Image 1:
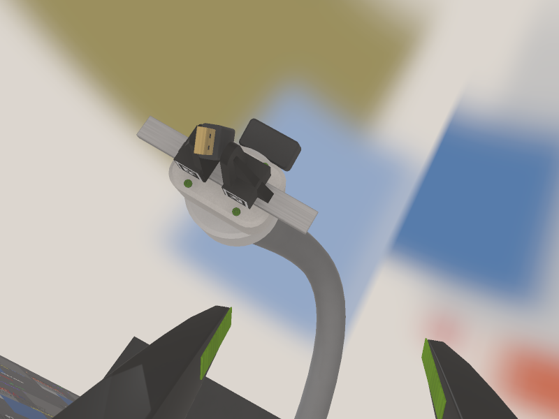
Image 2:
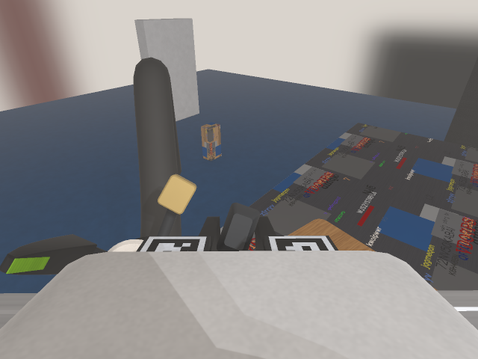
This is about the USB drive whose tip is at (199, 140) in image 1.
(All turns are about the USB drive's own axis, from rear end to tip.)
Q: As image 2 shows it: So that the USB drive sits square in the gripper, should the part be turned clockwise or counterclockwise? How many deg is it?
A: 20 deg counterclockwise
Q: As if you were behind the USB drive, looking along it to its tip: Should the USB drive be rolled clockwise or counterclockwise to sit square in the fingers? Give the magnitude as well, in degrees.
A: 20 deg counterclockwise
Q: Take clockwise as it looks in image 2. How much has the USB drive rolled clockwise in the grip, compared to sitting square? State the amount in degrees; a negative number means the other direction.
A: 20
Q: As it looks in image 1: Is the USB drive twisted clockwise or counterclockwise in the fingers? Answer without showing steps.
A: counterclockwise
